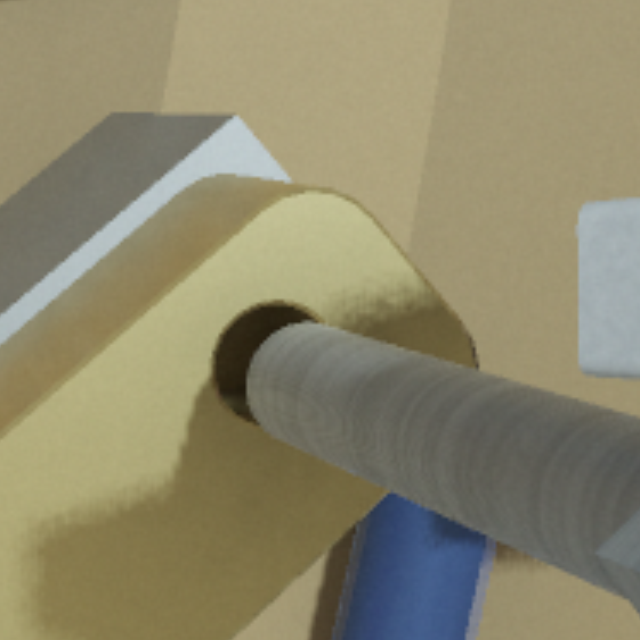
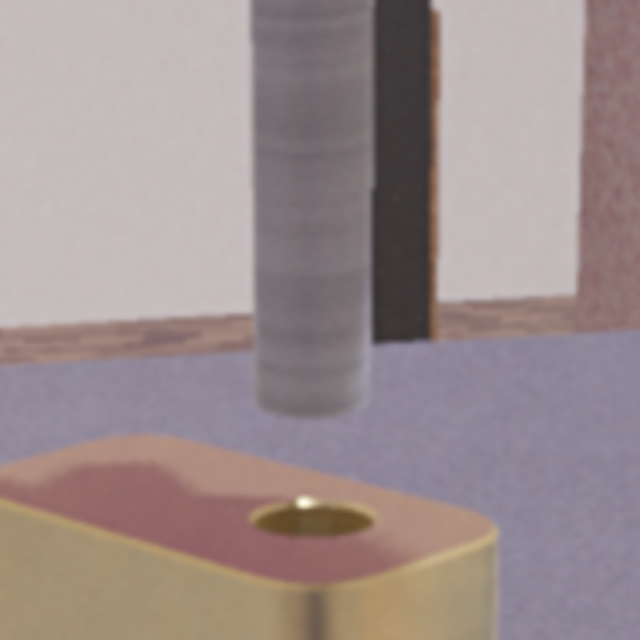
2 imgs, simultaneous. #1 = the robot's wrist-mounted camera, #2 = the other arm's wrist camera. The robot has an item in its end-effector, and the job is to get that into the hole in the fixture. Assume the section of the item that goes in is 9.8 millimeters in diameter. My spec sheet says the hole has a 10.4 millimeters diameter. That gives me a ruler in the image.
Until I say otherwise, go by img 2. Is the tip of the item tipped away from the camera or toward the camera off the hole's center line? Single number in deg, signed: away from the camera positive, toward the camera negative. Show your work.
If it were straight, the item would be seen about 75° from end-on
It's seen about 69° from end-on
Its back end leans 75 - 69 = 6° toward the camera, so its tip points away from the camera
Answer: 6
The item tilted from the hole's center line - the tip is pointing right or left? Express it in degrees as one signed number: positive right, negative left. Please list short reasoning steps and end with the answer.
Tip at [311, 398]
30 mm back along its center line: [311, 52]
If it were straight, that would be at [309, 46]
The difference has a component of 1.7 px right
At about 12.47 px/mm, that's 1.7 / 12.47 = 0.1 mm
Its back end leans asin(0.1 / 30) = 0° that way
Answer: 0
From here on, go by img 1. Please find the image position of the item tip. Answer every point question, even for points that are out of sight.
[305, 383]
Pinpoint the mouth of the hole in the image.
[276, 366]
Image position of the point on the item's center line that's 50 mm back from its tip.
[580, 486]
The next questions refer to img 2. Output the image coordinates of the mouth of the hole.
[313, 518]
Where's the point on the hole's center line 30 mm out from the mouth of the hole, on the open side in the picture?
[311, 177]
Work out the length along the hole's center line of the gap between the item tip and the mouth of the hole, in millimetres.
10.8 mm
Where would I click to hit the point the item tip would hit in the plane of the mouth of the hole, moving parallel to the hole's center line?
[312, 518]
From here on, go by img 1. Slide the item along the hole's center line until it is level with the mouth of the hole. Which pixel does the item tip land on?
[276, 367]
